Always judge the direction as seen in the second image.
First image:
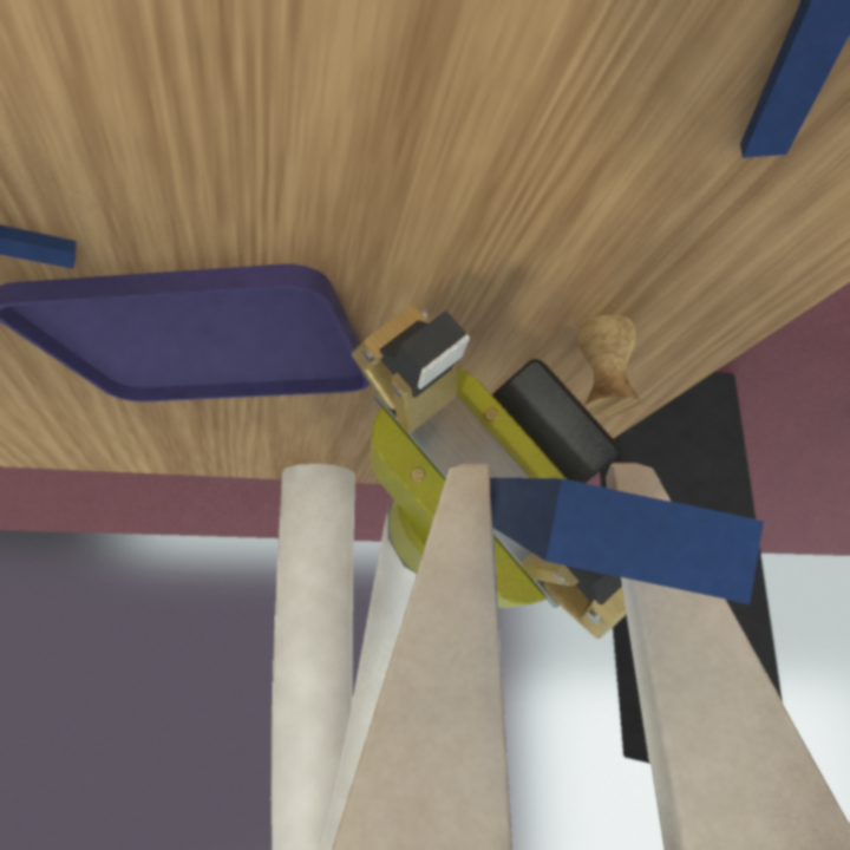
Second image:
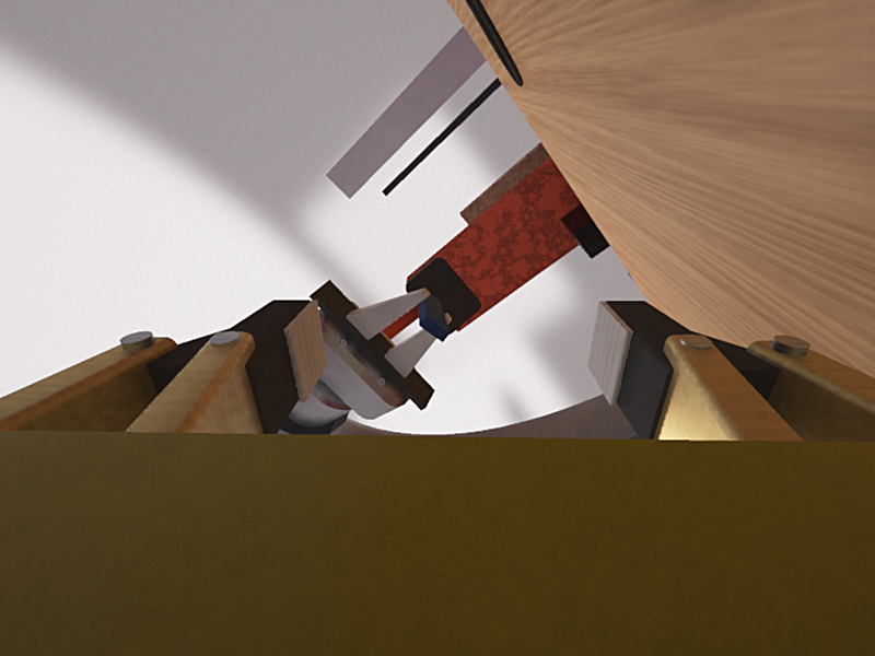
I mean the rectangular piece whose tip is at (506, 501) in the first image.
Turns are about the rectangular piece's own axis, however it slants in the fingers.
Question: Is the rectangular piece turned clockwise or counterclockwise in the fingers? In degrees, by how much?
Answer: counterclockwise, 11.9 degrees
